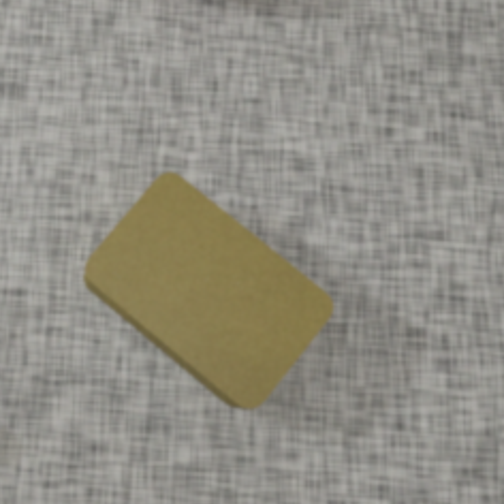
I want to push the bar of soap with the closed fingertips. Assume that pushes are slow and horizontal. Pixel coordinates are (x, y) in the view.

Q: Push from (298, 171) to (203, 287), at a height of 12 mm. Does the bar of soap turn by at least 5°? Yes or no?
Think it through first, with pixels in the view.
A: In the view, it goes mostly down.
The center of mass is at (203, 291).
The push's line passes through the center of mass.
Pushing down, through the center of mass, slides it with almost no turn.
Answer: No
